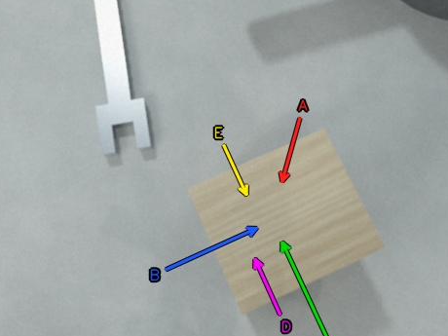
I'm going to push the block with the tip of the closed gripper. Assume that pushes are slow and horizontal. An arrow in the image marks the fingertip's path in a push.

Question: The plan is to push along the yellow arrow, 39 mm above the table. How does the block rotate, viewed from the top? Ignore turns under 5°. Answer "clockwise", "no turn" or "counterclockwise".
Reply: counterclockwise
